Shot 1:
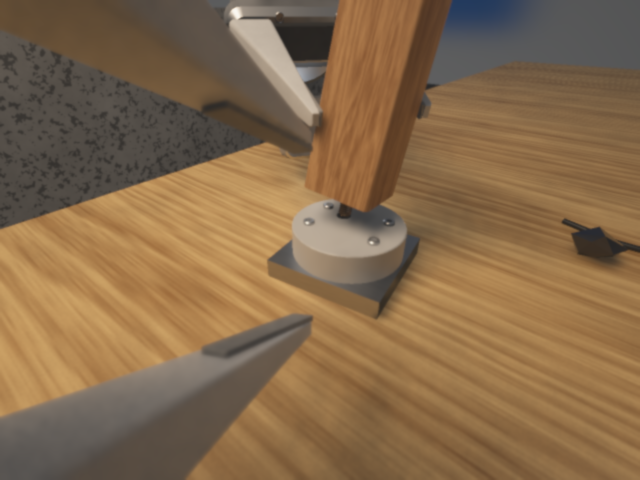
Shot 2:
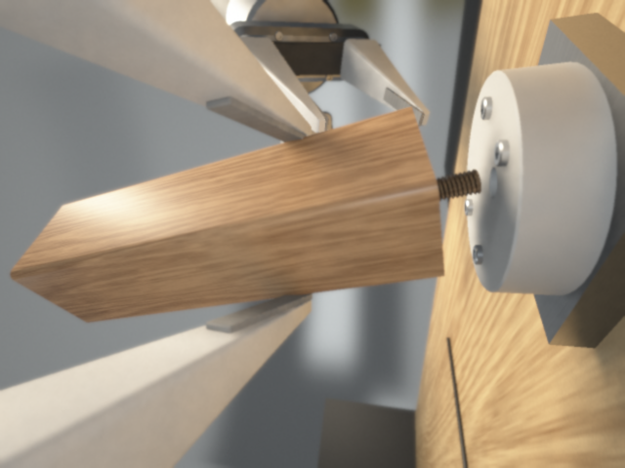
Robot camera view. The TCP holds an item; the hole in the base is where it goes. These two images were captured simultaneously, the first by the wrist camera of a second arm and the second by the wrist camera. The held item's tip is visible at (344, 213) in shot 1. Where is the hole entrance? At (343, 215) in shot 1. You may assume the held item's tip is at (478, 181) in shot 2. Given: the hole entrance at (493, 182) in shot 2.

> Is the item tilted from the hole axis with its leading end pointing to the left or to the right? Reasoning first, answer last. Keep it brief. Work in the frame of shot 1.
Leading end at (344, 213)
50 mm back along its center line: (373, 96)
If it were straight, that would be at (351, 95)
The difference has a component of 22.4 px to the right
At about 2.66 px/mm, that's 22.4 / 2.66 = 8.4 mm
Its back end leans asin(8.4 / 50) = 10° that way, so its leading end points to the left
Final answer: Left
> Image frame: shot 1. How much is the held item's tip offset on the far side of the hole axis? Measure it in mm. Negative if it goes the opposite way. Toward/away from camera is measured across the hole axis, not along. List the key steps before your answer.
Shot 1: leading end at (344, 213), hole at (343, 215)
Shot 2: leading end at (478, 181), hole at (493, 182)
Let g be the gap along the axis, d the offset away from shot 1's camera, and s the offset to the right in shot 1
s ≈ 0.3 mm
In shot 1 it looks 0.9 mm out along the axis: 0.88 g + 0.48 d = 0.9
In shot 2 it looks 3.0 mm out along the axis: 0.97 g - 0.22 d + 0.06 s = 3.0
Solving: g = 2.5 mm, d = -2.7 mm
Final answer: -2.7
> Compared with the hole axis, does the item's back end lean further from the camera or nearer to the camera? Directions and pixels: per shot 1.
Further
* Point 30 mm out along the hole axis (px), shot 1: (347, 152)
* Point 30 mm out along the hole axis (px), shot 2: (356, 187)
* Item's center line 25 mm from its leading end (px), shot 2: (370, 203)
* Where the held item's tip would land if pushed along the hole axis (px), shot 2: (490, 180)
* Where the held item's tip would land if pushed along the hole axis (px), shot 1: (344, 218)
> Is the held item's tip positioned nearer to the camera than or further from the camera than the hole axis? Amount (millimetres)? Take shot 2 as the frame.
2.7 mm further
